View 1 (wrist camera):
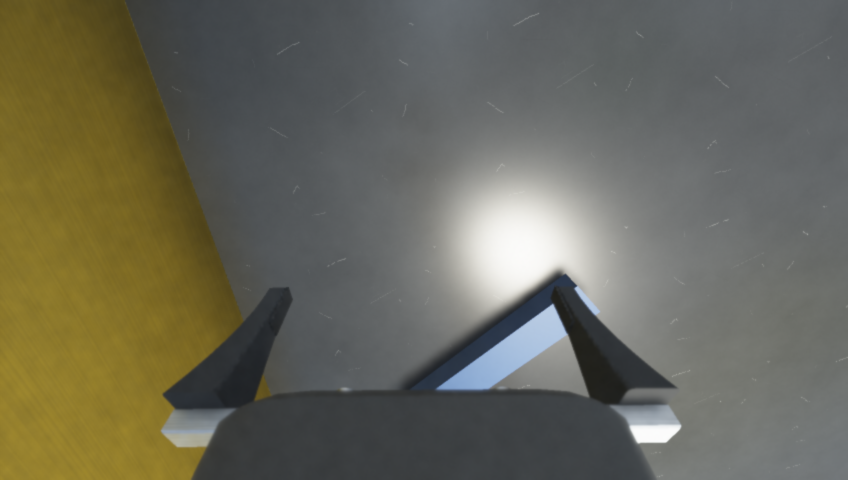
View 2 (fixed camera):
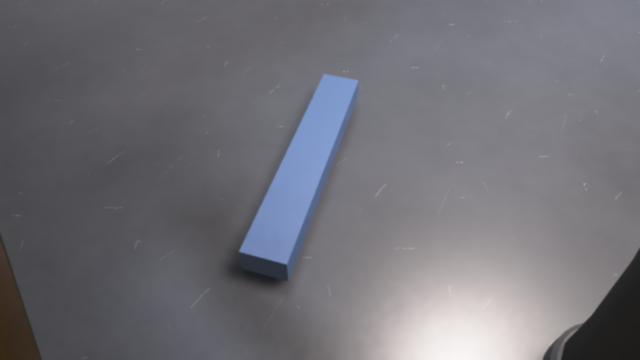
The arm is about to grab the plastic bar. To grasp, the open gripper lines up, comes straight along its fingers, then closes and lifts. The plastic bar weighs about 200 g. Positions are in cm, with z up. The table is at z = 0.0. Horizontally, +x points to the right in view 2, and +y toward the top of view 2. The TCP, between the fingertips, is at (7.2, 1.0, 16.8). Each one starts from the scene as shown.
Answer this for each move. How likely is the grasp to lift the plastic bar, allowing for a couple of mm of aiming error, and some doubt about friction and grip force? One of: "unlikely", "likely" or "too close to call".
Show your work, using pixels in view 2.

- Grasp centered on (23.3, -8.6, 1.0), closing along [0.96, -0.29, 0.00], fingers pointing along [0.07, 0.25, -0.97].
Open fingertips: (274, 139) and (376, 161)
Their height above the table: 1.0 cm
Way in: clear.
The fingers overlap it by 1.7 cm from their tips.
Width at the pads: 3.8 cm
Once gripped, the pads press on it head-on.
Weight: about 200 g
Center of mass: (308, 161)
The pads can hold that.
Answer: likely

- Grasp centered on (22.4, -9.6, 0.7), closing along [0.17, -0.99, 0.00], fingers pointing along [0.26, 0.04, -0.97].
Open fingertips: (306, 124) and (323, 202)
Their height above the table: 0.7 cm
Way in: a finger hits the plastic bar at (314, 190).
Answer: unlikely

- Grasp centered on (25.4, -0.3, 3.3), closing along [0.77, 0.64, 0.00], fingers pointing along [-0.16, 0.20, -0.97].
Open fingertips: (306, 96) and (379, 59)
Their height above the table: 3.3 cm
Way in: clear.
Between the pads: nothing. They close 0.7 cm short of it.
Answer: unlikely

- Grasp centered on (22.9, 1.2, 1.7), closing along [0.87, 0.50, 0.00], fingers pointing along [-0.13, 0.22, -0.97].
Open fingertips: (278, 94) and (359, 66)
Their height above the table: 1.7 cm
Way in: clear.
The fingers overlap it by 0.9 cm from their tips.
They meet a corner or a slope.
That's too steep for friction to hold.
Answer: unlikely

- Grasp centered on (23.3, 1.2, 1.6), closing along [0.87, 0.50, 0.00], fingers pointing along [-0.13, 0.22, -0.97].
Open fingertips: (282, 95) and (362, 67)
Their height above the table: 1.6 cm
Way in: clear.
The fingers overlap it by 1.0 cm from their tips.
They meet a corner or a slope.
That's too steep for friction to hold.
Answer: unlikely

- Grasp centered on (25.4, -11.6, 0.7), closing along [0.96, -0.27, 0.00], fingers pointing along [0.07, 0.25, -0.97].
Open fingertips: (294, 165) and (401, 188)
Their height above the table: 0.7 cm
Way in: a finger hits the plastic bar at (290, 157).
Answer: unlikely

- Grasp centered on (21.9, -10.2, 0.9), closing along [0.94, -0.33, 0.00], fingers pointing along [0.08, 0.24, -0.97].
Open fingertips: (259, 150) and (361, 177)
Their height above the table: 0.9 cm
Way in: clear.
The fingers overlap it by 1.8 cm from their tips.
Width at the pads: 3.7 cm
Once gripped, the pads press on it head-on.
Weight: about 200 g
Center of mass: (308, 161)
The pads can hold that.
Answer: likely

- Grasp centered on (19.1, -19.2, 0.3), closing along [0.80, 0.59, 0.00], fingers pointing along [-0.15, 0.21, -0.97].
Open fingertips: (216, 284) and (322, 220)
Their height above the table: 0.3 cm
Way in: clear.
The fingers overlap it by 2.4 cm from their tips.
They meet a corner or a slope.
That's too steep for friction to hold.
Answer: unlikely
